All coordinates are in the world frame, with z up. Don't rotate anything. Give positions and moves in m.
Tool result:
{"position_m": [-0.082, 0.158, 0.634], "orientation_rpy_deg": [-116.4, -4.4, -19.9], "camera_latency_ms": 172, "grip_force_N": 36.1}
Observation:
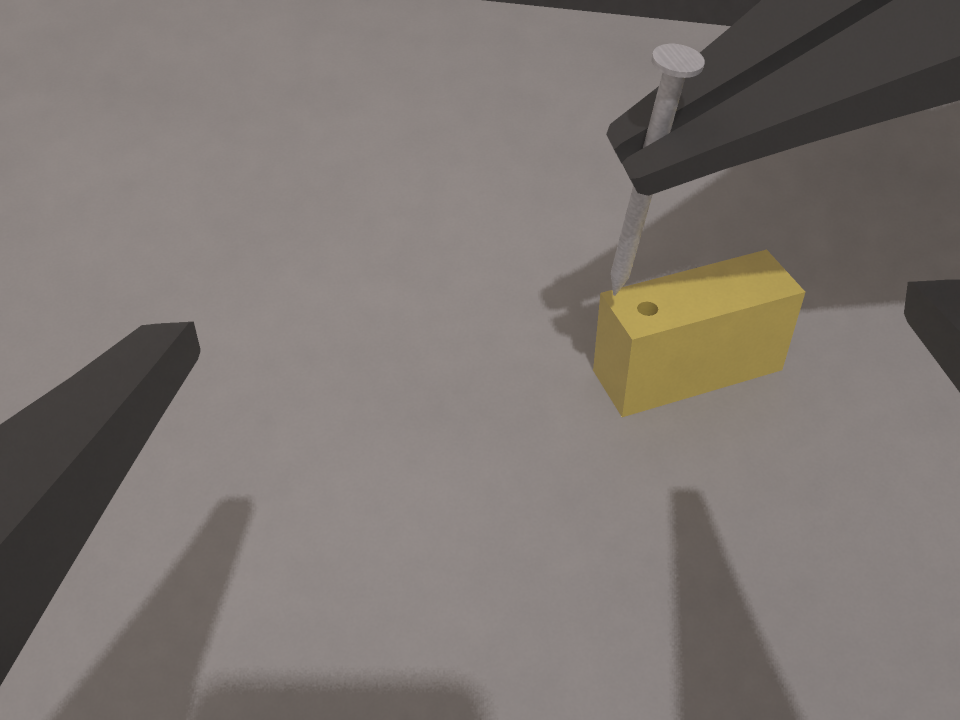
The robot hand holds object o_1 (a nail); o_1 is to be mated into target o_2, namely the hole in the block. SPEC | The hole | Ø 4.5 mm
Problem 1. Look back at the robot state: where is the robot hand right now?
[-0.082, 0.158, 0.634]
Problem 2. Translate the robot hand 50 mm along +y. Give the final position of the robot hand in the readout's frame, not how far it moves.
[-0.082, 0.208, 0.634]
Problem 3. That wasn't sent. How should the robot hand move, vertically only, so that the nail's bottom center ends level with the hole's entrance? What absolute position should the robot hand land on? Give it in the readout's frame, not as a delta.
[-0.082, 0.158, 0.627]
